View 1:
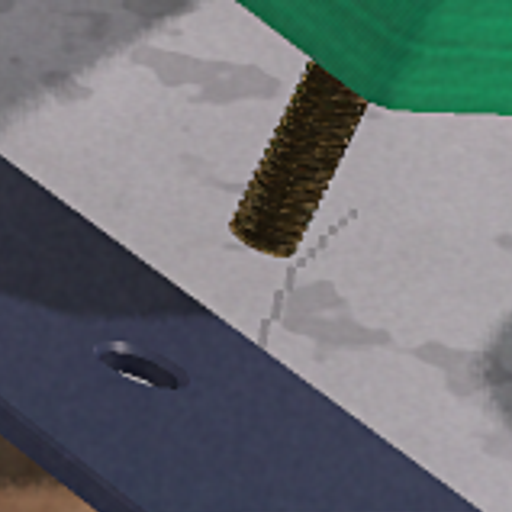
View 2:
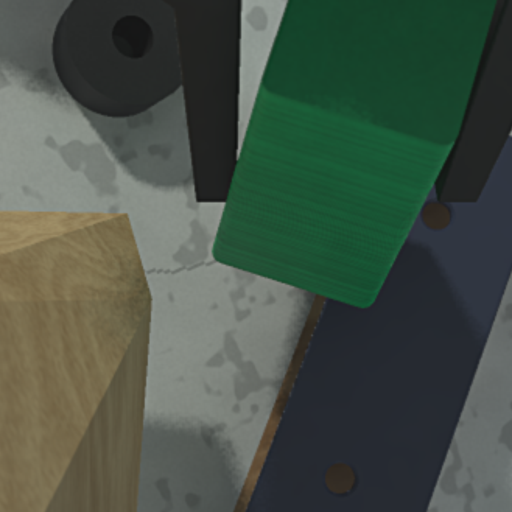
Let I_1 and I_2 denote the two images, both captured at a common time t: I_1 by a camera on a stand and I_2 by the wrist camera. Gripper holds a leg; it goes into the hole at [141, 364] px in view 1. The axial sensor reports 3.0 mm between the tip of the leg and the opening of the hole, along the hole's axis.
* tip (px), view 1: (261, 240)
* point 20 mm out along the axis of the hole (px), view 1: (240, 121)
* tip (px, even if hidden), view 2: (302, 236)
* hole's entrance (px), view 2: (437, 214)
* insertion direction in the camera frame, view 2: [0.00, 0.13, 0.99]
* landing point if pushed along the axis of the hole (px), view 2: (301, 238)
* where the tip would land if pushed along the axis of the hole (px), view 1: (247, 273)
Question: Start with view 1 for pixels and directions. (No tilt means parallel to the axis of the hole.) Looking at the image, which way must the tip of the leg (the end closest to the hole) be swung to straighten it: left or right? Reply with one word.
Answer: right
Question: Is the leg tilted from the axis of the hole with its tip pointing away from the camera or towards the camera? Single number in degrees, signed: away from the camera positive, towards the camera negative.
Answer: +2
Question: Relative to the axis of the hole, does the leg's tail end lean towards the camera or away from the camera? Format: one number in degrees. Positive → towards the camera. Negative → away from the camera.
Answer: +2
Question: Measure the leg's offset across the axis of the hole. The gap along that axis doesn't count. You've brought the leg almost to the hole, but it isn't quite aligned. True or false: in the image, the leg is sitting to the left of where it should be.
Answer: False
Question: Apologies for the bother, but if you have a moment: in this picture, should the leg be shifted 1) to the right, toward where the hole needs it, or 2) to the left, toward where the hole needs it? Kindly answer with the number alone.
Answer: 2
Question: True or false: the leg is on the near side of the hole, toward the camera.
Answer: False
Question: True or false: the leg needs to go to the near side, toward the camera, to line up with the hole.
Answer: True
